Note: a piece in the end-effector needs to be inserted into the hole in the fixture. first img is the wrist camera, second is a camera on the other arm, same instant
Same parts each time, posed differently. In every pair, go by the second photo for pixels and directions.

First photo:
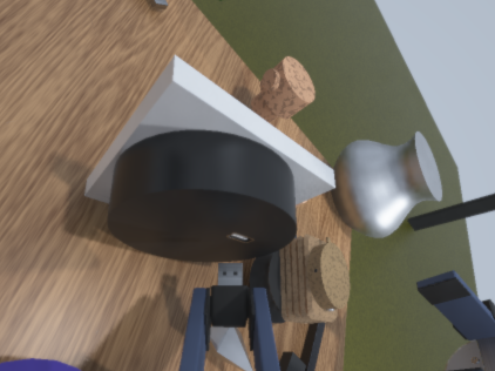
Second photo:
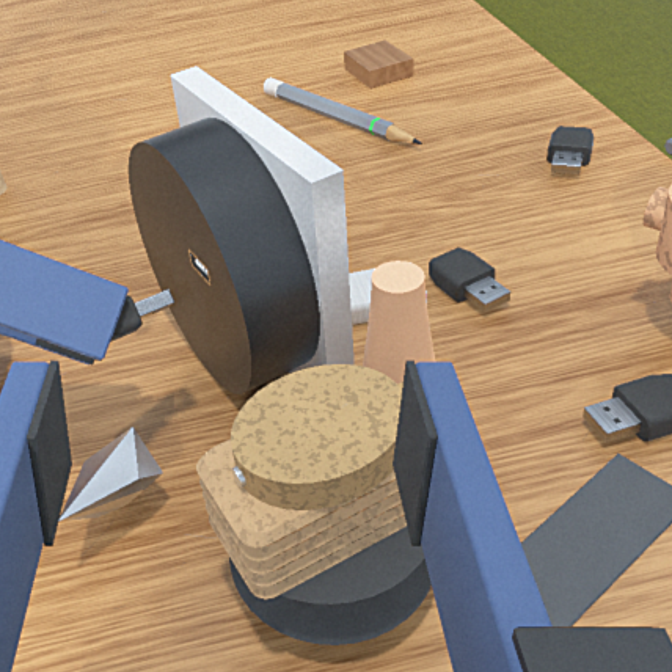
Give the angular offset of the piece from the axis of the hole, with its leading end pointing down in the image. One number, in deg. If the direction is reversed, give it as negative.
0

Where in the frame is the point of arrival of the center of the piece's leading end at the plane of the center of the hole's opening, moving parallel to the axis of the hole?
[202, 284]

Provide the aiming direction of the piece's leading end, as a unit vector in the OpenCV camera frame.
[0.88, -0.38, 0.28]

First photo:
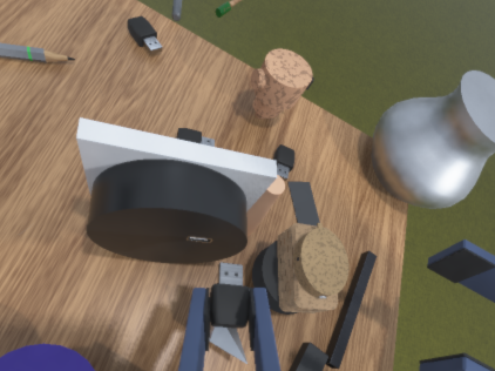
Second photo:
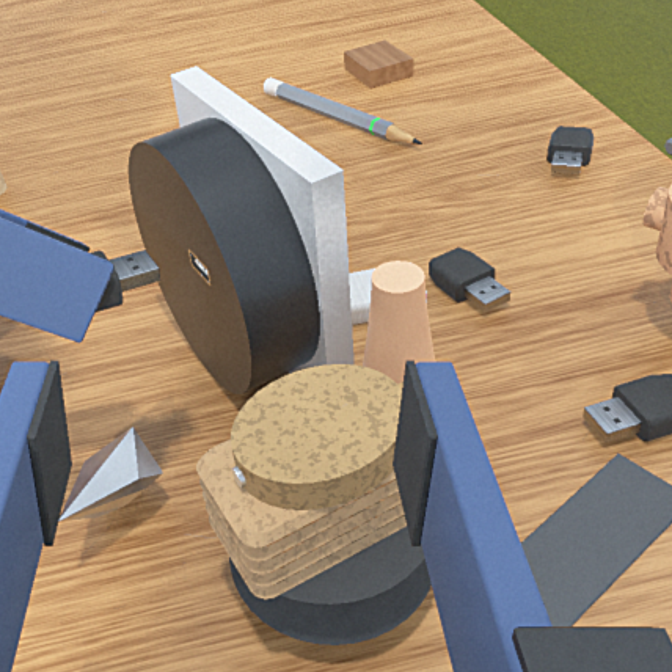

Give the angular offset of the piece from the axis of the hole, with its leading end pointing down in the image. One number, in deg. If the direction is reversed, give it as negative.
+6

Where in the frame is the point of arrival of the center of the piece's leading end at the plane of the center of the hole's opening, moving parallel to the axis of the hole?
[209, 241]

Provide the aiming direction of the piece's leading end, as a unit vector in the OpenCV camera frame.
[0.91, -0.28, 0.30]

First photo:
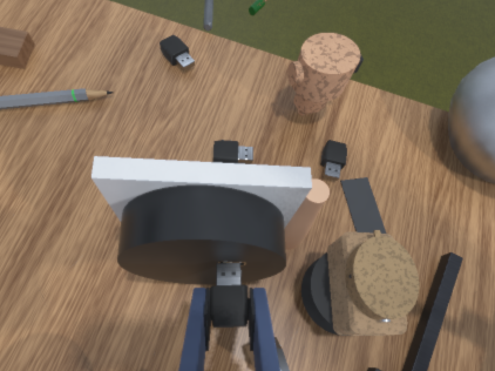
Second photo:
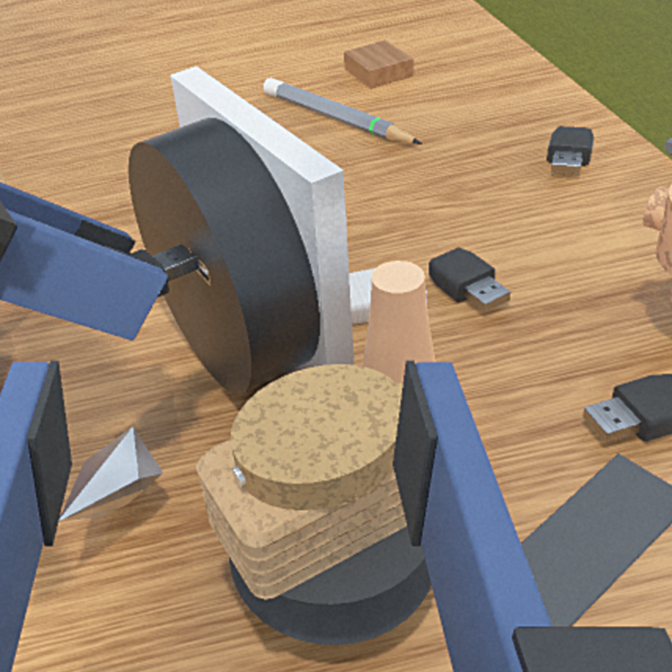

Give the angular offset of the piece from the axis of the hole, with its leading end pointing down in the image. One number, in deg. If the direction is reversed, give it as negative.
0

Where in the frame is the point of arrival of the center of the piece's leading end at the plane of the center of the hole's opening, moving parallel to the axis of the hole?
[194, 254]

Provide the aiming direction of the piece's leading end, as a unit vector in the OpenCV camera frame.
[0.87, -0.38, 0.32]

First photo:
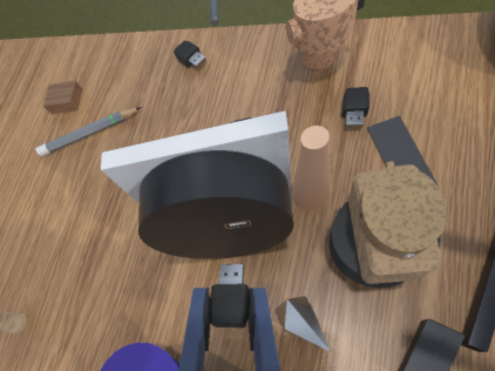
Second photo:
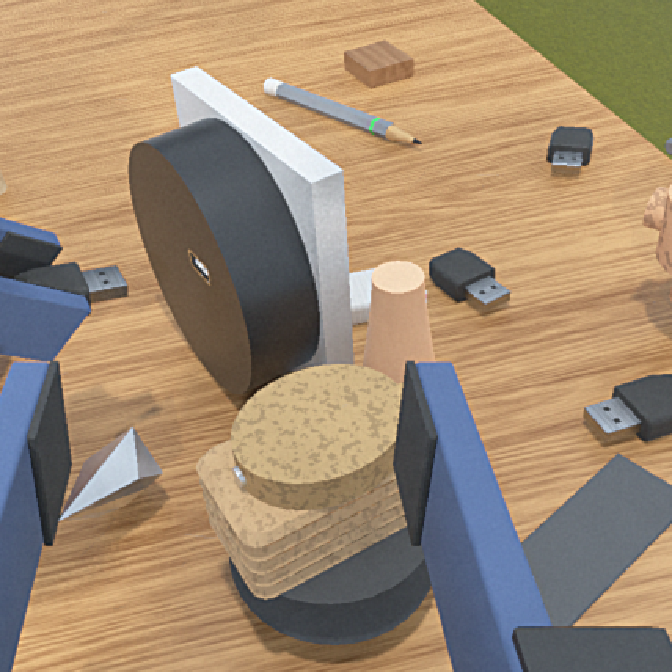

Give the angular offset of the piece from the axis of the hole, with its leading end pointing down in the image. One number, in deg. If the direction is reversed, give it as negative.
+12

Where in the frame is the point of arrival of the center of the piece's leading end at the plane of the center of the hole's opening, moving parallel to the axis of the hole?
[192, 251]

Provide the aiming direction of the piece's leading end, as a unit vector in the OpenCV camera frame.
[0.93, -0.19, 0.33]

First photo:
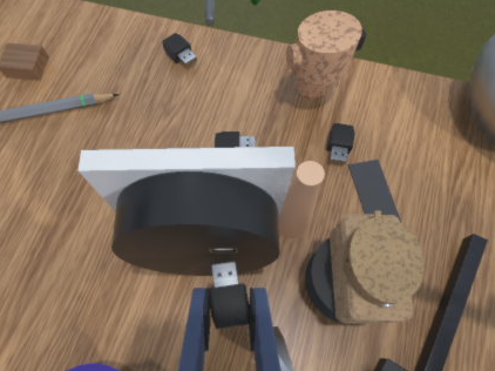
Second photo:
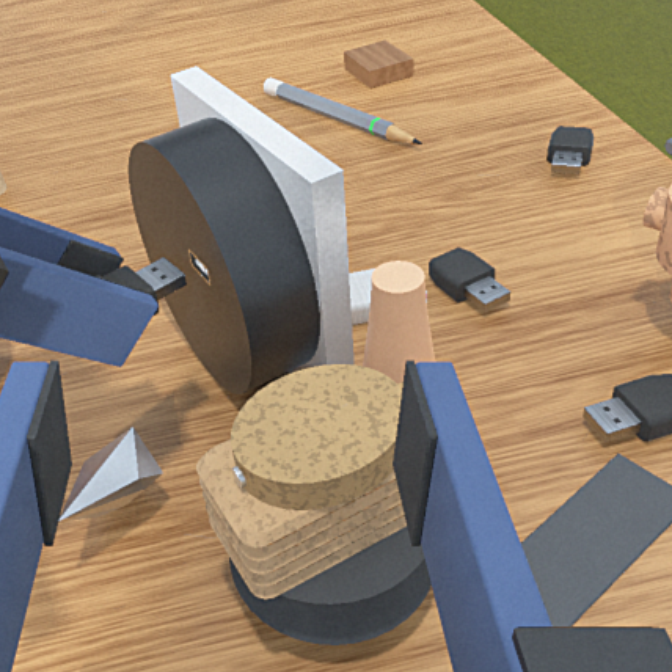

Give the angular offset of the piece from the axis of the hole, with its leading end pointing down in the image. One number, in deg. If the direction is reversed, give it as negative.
-5

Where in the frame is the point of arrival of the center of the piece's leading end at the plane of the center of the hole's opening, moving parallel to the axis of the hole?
[198, 261]

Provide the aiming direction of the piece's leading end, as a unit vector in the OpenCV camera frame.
[0.80, -0.46, 0.39]
